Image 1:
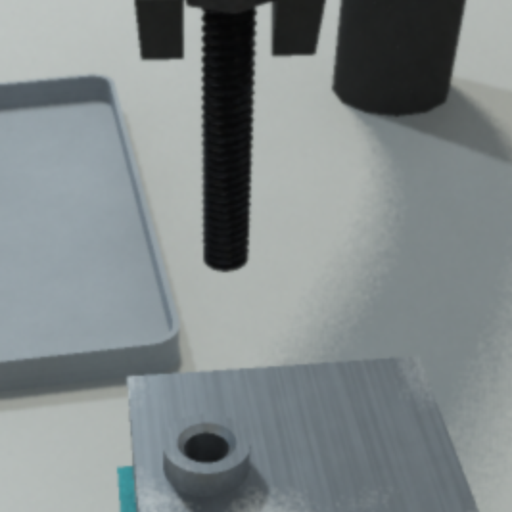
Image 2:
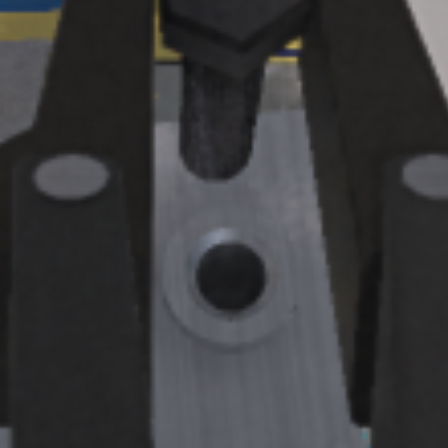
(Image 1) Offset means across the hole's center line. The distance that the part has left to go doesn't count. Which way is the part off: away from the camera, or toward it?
toward

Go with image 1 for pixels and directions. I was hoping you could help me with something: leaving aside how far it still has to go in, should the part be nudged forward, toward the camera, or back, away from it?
back

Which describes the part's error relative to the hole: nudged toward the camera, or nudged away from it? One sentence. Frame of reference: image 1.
It's nudged toward the camera.

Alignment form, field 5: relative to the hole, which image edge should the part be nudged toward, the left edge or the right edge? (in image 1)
Left edge

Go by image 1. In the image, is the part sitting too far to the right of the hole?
Yes

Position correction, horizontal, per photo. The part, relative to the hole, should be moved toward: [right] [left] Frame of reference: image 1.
Left
